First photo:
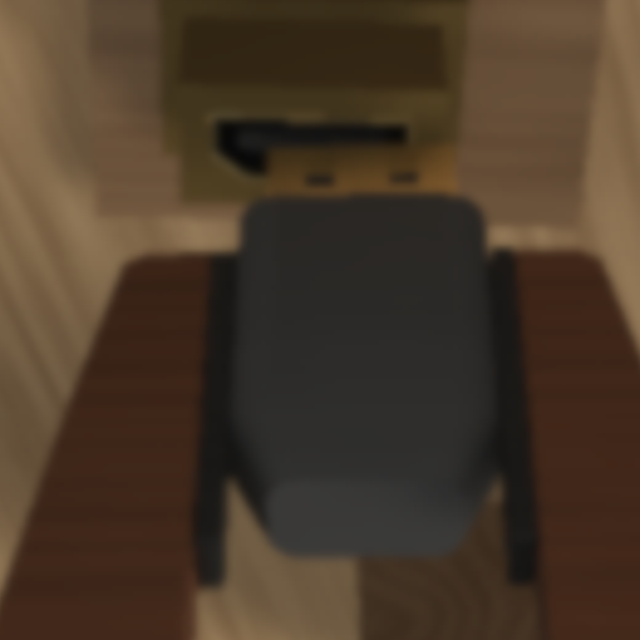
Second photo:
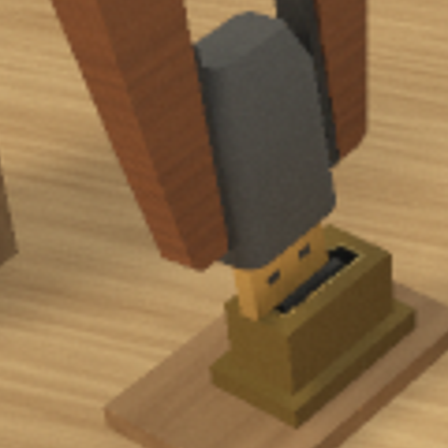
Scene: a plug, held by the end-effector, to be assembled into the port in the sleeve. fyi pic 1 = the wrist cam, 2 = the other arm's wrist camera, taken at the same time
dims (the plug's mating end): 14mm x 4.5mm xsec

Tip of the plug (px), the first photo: [361, 167]
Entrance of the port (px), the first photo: [311, 148]
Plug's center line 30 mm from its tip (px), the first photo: [365, 451]
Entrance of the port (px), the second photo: [308, 277]
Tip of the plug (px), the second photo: [280, 287]
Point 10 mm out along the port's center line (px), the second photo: [302, 215]
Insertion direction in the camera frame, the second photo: [-0.01, 0.80, 0.60]
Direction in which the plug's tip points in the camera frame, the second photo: [0.07, 0.83, 0.55]
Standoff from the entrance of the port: 0.000 m
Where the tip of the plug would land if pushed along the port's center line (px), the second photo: [280, 289]
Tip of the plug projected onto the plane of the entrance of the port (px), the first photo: [361, 164]

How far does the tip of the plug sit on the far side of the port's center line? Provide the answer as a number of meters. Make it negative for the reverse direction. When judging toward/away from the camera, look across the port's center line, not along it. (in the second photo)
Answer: -0.002

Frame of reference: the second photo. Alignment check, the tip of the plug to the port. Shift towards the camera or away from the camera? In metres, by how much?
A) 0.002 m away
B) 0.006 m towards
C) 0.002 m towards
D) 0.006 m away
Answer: A

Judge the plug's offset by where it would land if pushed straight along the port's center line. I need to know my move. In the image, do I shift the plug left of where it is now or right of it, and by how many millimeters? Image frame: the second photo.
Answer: Right of it, 4 mm

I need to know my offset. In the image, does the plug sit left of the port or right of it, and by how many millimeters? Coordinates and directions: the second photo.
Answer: Left of it, 4 mm

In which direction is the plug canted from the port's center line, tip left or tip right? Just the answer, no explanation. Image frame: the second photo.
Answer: Right

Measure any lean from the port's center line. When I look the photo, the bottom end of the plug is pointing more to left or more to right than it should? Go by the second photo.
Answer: right

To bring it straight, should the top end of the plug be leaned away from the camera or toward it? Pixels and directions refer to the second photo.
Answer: Lean it 4 degrees toward the camera.

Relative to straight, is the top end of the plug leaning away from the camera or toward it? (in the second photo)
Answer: It leans 4 degrees away from the camera.

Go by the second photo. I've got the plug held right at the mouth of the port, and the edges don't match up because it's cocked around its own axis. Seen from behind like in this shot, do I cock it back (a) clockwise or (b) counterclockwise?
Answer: a

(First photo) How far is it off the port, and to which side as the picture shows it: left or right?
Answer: 4 mm to the right
